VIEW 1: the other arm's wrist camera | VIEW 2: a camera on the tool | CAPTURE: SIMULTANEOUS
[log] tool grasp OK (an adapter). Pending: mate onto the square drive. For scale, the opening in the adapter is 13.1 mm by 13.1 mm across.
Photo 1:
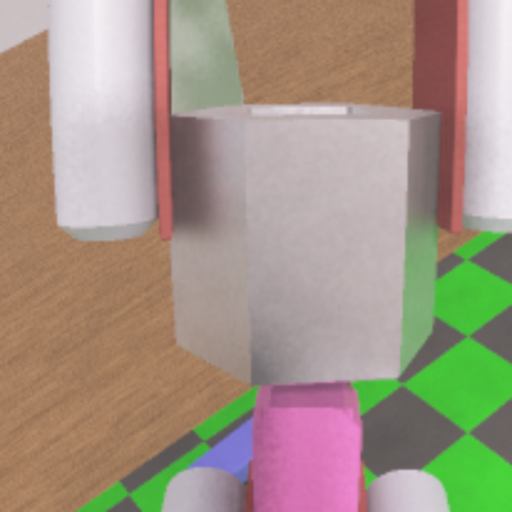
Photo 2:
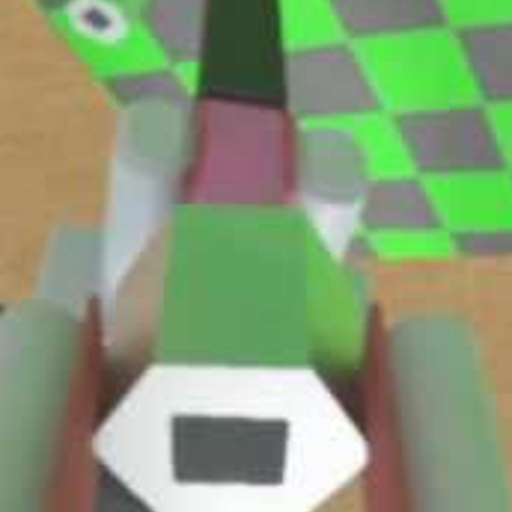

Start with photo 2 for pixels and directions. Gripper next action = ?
Roll the adapter 9° clockwise, as seen from its rear end. Move the adapter 2.2 mm farther from the camera. Then guide it straight on.
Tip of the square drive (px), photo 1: [307, 393]
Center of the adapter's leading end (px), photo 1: [307, 339]
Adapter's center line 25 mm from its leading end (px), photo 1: [307, 128]
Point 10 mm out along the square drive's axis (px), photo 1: [308, 313]
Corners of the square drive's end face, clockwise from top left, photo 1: [265, 376], [348, 377], [353, 411], [261, 410]
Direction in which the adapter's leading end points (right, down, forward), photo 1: [0.00, 0.89, 0.45]
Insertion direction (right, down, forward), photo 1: [-0.01, 0.90, 0.43]
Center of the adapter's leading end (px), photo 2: [236, 287]
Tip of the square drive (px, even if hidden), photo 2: [235, 270]
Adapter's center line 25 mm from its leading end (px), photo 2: [230, 437]
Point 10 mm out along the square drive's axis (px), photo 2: [233, 320]
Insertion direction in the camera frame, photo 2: [0.03, -0.62, 0.79]
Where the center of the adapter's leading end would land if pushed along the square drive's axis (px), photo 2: [237, 258]
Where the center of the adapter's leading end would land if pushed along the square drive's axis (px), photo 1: [306, 386]
